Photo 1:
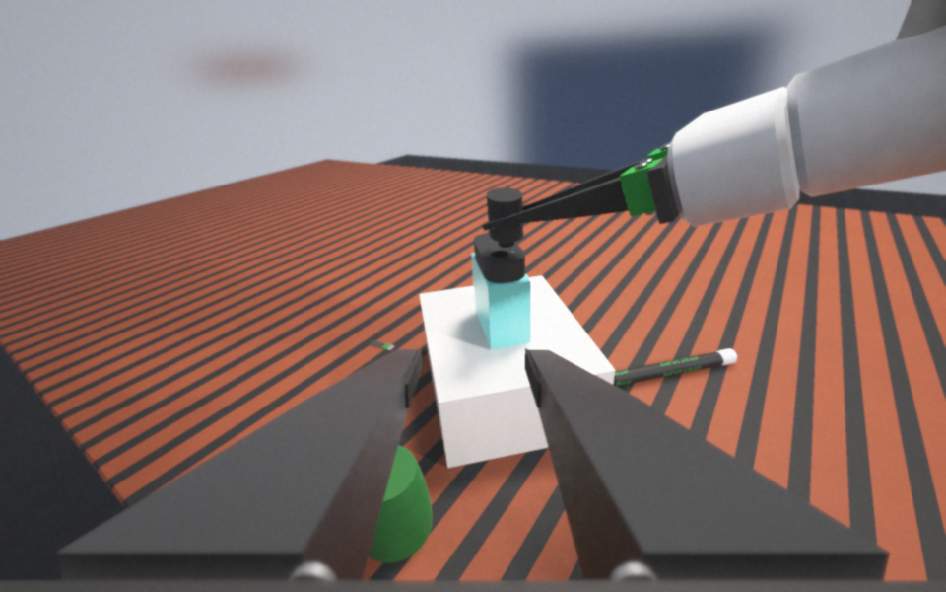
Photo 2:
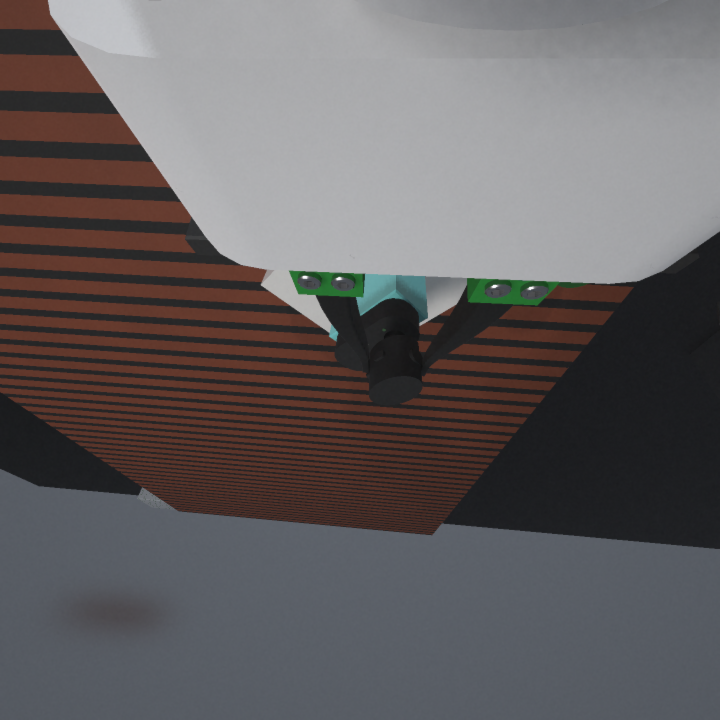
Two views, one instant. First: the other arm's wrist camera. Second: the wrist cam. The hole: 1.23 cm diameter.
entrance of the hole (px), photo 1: [499, 253]
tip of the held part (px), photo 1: [506, 244]
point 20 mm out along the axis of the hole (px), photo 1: [498, 224]
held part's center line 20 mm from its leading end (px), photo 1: [505, 214]
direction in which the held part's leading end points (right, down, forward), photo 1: [0.09, 0.86, 0.51]
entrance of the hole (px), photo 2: [394, 337]
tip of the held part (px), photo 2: [393, 341]
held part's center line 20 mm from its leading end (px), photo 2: [394, 370]
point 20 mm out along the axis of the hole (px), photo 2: [394, 365]
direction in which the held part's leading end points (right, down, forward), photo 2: [0.04, -0.77, 0.63]
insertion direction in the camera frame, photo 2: [0.09, -0.77, 0.63]
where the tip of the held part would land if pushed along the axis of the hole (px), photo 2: [393, 331]
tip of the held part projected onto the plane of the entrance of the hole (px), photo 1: [506, 254]
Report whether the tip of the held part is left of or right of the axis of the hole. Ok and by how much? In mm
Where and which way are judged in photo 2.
0.8 mm left
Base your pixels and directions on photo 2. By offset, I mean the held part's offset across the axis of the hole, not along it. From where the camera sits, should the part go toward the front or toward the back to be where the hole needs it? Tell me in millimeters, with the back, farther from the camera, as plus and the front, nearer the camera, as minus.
+4.9 mm
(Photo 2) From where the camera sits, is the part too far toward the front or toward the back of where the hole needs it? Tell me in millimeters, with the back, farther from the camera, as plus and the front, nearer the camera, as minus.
-4.9 mm
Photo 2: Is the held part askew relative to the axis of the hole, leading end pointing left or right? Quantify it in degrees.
2 degrees left
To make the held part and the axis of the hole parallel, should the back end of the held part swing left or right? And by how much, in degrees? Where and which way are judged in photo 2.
2 degrees left
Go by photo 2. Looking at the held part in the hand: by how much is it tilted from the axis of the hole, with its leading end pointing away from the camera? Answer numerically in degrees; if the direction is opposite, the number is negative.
0
